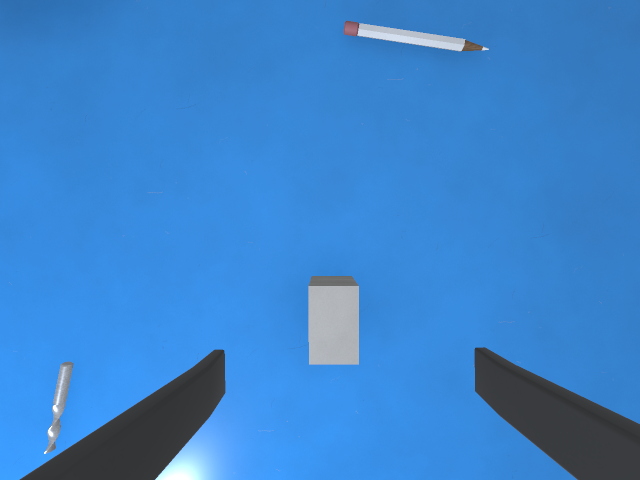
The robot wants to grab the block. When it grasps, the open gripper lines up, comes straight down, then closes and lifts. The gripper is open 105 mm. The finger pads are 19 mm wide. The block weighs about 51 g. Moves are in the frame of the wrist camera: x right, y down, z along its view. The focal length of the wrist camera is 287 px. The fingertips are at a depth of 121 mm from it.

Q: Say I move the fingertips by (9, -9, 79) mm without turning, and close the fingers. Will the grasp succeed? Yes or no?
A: Yes
